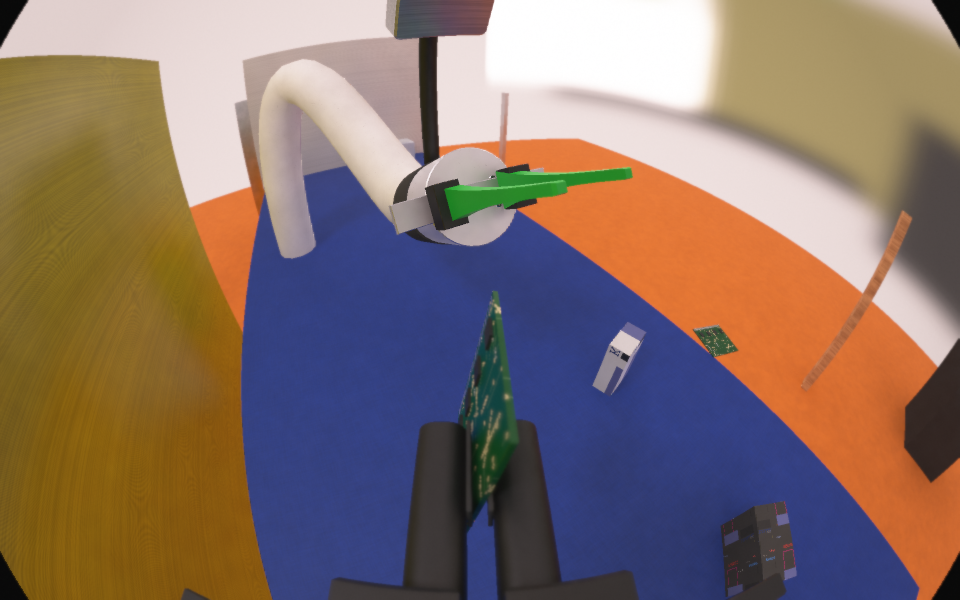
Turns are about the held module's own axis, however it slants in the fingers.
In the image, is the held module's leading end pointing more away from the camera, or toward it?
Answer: away
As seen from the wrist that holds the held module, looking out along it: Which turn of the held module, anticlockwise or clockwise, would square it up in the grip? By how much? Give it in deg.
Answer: anticlockwise, 13°
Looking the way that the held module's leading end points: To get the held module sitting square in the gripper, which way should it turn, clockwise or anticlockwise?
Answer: anticlockwise
